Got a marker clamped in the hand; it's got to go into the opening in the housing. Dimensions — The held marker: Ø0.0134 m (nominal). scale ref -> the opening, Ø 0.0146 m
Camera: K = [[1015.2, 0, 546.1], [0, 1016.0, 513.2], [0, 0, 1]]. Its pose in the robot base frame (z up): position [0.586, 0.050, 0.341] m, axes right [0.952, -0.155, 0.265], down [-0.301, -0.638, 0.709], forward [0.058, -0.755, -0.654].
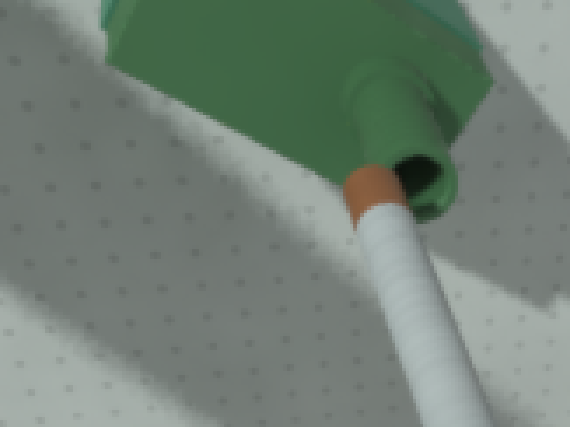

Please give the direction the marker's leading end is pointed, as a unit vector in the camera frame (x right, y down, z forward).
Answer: [-0.32, -0.78, 0.53]
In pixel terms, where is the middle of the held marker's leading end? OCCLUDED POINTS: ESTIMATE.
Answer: [370, 187]
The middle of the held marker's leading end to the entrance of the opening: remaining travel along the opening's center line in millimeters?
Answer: 9.4 mm
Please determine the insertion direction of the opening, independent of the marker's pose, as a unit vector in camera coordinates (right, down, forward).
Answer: [-0.26, -0.71, 0.65]
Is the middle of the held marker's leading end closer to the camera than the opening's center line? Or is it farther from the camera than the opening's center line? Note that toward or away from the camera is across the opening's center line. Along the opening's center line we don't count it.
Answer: closer
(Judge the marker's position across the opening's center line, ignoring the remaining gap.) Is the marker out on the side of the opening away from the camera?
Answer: No
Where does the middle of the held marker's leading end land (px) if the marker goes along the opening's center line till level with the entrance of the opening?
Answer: [364, 167]
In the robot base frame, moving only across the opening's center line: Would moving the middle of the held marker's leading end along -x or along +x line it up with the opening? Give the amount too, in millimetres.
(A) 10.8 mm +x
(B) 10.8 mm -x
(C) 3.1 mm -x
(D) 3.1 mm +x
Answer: A
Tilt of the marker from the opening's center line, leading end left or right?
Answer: left
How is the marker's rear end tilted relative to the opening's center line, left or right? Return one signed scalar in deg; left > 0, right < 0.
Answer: -2
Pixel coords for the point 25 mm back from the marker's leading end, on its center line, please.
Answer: [397, 258]
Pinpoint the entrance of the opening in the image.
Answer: [417, 186]
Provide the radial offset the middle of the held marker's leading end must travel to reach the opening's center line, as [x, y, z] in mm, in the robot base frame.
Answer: [10.8, -8.5, 0.0]
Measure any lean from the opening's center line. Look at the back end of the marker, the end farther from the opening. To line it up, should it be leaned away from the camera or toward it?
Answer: Toward it
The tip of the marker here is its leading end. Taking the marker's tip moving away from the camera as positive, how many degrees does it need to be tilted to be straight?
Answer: 9°
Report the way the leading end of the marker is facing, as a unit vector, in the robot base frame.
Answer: [-0.04, 0.15, -0.99]
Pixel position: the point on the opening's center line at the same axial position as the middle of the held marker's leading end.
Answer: [424, 206]
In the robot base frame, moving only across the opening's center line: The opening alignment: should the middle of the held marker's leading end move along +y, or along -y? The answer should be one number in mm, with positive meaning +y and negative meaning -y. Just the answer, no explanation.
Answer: -8.5
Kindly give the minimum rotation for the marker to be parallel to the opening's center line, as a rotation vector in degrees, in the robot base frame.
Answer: [-8, -2, 0]
